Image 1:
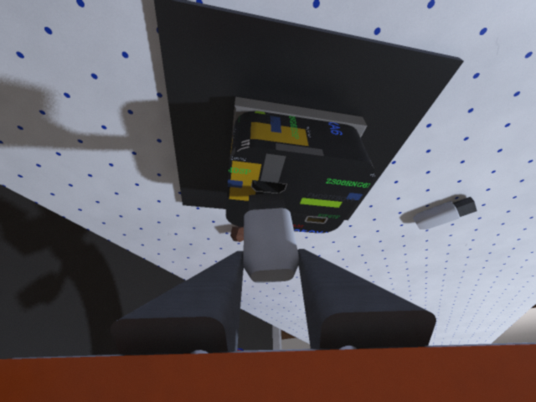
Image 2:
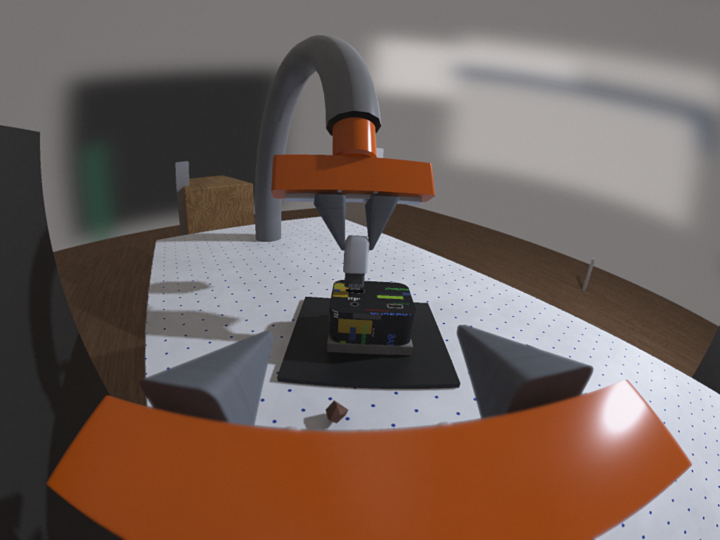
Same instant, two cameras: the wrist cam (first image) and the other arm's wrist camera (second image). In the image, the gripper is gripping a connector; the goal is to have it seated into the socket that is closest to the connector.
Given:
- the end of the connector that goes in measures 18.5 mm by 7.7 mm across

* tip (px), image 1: (265, 199)
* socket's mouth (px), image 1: (268, 187)
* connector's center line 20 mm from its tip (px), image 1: (268, 224)
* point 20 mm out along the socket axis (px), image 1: (269, 216)
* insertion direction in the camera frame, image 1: [-0.02, -0.76, 0.64]
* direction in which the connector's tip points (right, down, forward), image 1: [-0.06, -0.63, 0.78]
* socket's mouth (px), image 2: (355, 291)
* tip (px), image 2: (354, 287)
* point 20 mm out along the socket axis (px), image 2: (356, 272)
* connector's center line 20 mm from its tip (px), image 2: (355, 266)
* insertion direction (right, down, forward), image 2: [-0.06, 0.92, 0.39]
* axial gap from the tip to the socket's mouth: 6.2 mm
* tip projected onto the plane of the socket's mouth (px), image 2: (354, 292)
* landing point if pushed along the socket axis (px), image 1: (265, 191)

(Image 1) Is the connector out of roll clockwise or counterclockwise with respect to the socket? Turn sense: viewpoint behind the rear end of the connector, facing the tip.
counterclockwise

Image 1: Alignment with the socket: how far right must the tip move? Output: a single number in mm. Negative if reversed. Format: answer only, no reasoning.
1.6

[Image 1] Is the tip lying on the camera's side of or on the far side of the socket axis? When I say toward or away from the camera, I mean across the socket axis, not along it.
far side

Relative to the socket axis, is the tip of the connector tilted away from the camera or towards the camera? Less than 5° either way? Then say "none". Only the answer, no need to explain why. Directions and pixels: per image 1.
away

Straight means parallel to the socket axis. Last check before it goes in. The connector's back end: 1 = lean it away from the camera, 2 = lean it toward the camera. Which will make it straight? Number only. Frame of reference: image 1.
1

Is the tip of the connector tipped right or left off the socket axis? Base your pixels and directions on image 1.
left

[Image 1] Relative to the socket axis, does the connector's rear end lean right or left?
right
